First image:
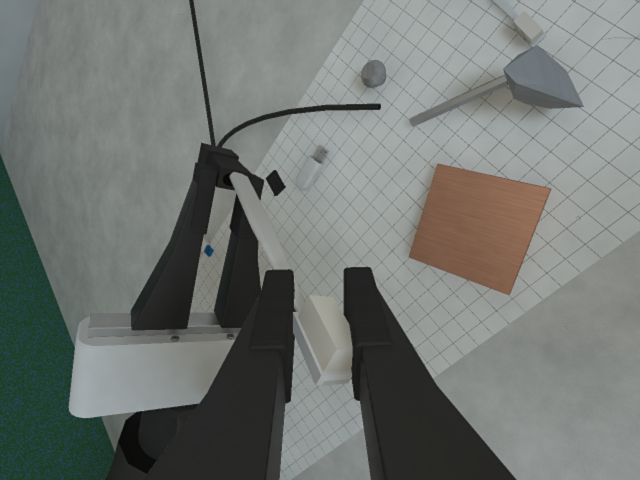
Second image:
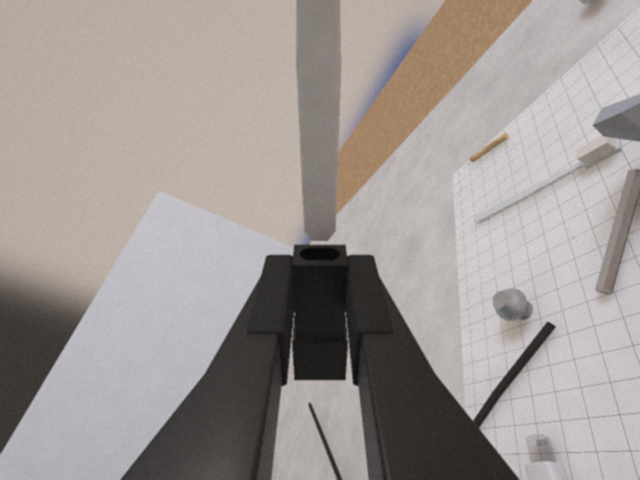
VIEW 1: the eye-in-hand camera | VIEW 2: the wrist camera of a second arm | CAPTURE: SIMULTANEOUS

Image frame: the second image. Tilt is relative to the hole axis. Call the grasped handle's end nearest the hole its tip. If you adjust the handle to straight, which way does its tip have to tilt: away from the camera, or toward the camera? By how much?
Toward the camera, 9 degrees

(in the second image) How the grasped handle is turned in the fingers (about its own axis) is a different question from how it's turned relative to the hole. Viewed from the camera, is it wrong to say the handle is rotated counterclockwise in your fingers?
Yes

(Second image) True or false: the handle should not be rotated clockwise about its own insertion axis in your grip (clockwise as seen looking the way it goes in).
True

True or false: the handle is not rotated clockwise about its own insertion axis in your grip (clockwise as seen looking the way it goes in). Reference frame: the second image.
False

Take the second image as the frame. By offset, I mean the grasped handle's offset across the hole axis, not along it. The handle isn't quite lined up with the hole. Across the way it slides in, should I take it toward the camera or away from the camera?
toward
